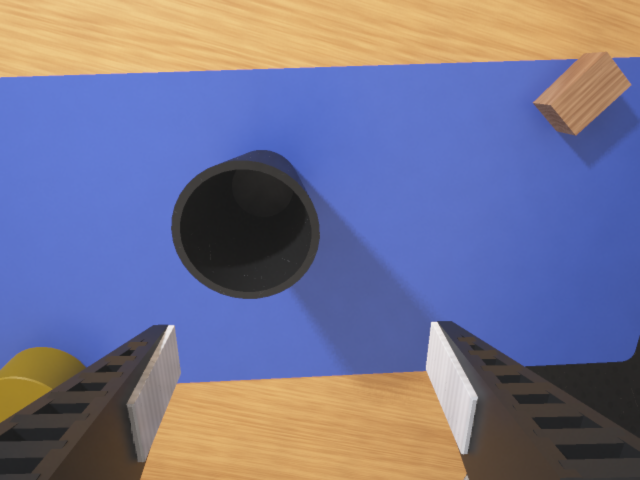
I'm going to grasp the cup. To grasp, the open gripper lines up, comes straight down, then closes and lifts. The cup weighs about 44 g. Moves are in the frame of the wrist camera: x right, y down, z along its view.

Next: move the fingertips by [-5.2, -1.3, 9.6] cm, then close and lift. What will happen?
A finger hits the cup on the way in.

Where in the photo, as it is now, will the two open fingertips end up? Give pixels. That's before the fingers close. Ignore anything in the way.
[139, 273] and [278, 272]

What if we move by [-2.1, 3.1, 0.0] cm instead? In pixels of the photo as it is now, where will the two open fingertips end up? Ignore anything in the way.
[101, 459] and [352, 453]

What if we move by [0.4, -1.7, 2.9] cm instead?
[217, 278] and [418, 277]

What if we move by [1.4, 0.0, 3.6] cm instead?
[249, 323] and [440, 321]

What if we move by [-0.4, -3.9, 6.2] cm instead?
[217, 219] and [381, 218]

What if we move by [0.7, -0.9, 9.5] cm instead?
[255, 283] and [394, 281]

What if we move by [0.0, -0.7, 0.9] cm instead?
[188, 316] and [420, 313]

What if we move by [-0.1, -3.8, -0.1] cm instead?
[175, 212] and [427, 211]

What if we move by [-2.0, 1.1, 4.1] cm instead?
[161, 351] and [348, 348]
